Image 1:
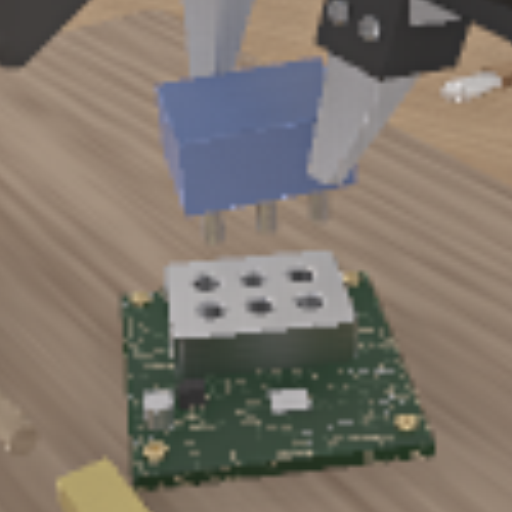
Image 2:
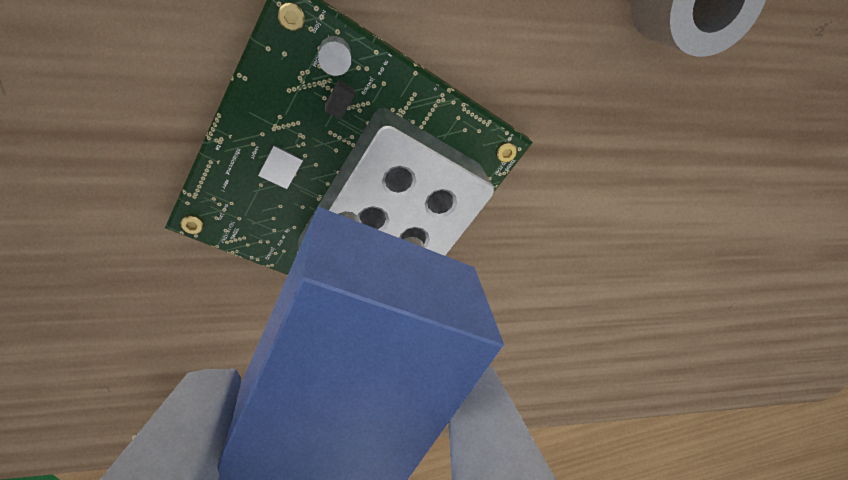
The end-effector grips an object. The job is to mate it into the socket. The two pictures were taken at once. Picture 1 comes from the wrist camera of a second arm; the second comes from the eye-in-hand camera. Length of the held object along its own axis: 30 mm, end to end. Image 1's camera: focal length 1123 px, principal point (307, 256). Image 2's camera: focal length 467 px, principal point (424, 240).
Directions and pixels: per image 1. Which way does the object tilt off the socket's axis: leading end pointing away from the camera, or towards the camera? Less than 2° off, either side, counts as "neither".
Away
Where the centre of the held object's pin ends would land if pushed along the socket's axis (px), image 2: (348, 207)
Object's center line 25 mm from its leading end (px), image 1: (254, 116)
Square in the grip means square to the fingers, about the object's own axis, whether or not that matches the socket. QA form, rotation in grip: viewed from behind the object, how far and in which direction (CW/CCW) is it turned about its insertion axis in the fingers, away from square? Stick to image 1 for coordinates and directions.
27° CW
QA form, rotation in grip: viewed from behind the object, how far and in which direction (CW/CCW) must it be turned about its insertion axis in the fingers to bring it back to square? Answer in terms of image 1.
27° CCW
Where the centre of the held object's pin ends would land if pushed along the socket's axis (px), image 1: (262, 321)
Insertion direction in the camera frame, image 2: [-0.15, -0.55, 0.82]
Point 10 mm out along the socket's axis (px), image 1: (256, 257)
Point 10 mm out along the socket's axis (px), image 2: (398, 254)
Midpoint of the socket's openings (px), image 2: (393, 230)
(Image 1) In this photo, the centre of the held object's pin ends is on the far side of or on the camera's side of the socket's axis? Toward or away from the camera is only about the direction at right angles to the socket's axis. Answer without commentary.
Camera's side
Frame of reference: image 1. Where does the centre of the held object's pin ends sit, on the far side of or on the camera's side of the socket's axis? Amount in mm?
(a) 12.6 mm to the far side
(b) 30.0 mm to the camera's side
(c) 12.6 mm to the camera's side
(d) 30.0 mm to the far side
c
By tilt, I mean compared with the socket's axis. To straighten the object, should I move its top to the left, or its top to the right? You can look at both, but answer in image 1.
Top to the right
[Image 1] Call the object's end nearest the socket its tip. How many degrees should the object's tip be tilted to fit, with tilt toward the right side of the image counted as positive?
-2°
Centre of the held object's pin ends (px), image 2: (352, 290)
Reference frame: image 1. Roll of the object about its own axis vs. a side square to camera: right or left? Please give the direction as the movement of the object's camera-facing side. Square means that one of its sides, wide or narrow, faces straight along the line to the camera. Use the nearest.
Right
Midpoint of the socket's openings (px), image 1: (257, 291)
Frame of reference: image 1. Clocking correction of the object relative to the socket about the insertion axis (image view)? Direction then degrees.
CW 6 deg
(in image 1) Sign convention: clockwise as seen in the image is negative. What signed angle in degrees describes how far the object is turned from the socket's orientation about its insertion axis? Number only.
6
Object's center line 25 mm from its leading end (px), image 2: (347, 395)
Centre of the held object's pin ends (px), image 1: (260, 212)
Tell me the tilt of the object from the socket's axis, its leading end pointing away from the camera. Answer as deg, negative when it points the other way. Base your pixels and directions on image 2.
5
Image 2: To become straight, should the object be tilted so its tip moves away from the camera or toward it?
It should be tilted so its tip moves toward the camera.
